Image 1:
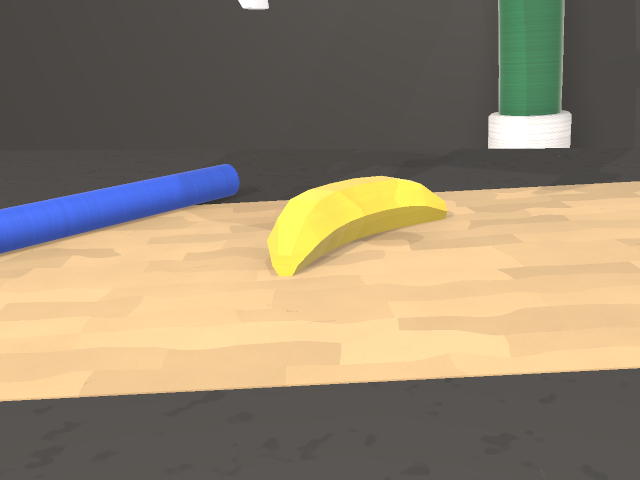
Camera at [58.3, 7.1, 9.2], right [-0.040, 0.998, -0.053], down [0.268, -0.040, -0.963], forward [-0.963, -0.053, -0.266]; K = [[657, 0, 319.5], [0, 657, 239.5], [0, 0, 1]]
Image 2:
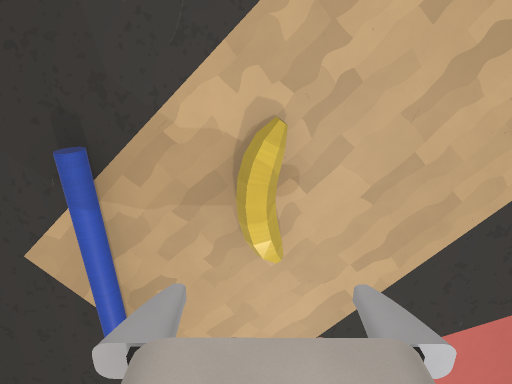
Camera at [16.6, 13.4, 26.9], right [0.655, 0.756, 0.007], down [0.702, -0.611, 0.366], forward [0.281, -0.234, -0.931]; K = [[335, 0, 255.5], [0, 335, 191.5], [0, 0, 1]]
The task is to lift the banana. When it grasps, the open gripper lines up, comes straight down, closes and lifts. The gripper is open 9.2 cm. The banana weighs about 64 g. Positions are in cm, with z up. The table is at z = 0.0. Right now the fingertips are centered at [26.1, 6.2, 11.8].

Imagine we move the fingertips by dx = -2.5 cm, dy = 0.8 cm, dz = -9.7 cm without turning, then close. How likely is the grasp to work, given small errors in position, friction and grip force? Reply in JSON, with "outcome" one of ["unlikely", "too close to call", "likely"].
{"outcome": "too close to call"}
